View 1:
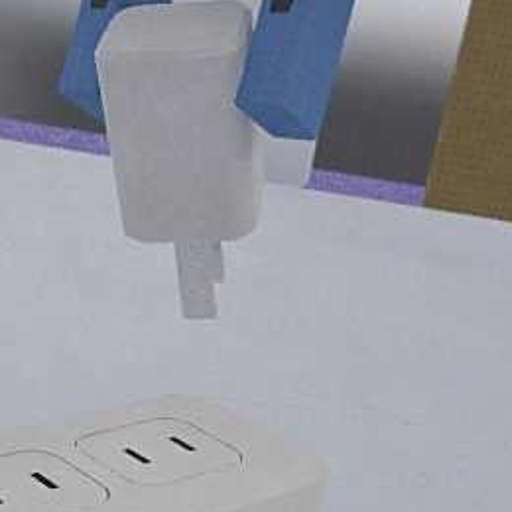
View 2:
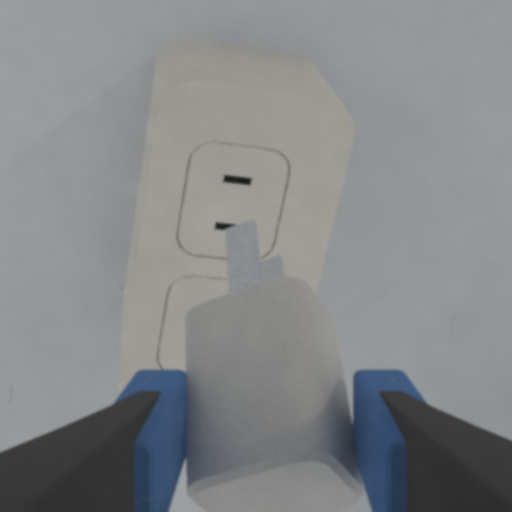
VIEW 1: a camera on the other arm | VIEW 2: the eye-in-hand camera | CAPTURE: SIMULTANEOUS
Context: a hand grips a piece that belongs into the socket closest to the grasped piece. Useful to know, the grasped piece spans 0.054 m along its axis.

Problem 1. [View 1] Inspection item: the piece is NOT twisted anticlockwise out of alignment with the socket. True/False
False
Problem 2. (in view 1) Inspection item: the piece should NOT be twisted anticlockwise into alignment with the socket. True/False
True
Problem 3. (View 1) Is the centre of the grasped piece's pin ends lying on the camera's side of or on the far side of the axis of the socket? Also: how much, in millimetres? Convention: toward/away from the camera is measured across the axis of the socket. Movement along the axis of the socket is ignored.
Far side, 4 mm
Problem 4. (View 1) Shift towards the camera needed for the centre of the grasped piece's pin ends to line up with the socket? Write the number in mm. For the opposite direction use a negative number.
4
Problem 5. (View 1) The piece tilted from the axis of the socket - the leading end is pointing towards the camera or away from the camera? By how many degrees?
Away, 17 deg
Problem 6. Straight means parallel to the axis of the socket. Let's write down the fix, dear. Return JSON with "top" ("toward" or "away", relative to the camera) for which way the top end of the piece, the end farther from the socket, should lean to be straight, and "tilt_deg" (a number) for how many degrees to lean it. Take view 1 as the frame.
{"top": "away", "tilt_deg": 17}
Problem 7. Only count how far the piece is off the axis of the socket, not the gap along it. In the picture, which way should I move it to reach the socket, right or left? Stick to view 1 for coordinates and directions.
left
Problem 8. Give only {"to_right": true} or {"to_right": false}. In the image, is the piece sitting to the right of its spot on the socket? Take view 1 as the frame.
{"to_right": true}
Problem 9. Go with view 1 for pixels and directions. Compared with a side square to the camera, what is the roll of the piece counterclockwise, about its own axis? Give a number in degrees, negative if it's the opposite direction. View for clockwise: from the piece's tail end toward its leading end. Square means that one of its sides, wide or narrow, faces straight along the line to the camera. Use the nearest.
-12
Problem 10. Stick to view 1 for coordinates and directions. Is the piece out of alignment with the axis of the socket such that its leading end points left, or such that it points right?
Right
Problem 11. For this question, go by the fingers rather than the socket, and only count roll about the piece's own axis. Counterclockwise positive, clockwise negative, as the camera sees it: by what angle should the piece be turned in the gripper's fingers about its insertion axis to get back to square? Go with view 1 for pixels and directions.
-25°
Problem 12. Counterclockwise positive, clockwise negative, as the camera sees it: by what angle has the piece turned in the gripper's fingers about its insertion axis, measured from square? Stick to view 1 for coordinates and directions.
25°
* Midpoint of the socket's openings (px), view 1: (159, 449)
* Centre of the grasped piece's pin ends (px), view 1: (204, 299)
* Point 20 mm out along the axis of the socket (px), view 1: (173, 358)
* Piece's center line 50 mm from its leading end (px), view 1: (176, 47)
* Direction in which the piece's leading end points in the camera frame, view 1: [0.12, 0.74, 0.66]
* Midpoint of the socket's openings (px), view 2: (233, 203)
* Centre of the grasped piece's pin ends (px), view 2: (254, 243)
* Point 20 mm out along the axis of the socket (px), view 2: (242, 242)
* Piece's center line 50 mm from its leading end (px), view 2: (275, 477)
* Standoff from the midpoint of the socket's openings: 32 mm
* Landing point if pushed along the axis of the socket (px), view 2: (238, 182)
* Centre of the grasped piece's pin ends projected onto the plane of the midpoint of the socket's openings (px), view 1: (181, 444)
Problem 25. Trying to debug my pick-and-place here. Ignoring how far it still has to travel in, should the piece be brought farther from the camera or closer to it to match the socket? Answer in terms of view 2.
Farther
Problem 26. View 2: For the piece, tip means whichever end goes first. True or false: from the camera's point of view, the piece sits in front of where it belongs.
True
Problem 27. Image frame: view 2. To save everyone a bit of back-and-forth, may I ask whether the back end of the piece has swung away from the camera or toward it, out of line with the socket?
Away
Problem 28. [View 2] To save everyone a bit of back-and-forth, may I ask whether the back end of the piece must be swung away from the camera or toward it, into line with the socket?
Toward
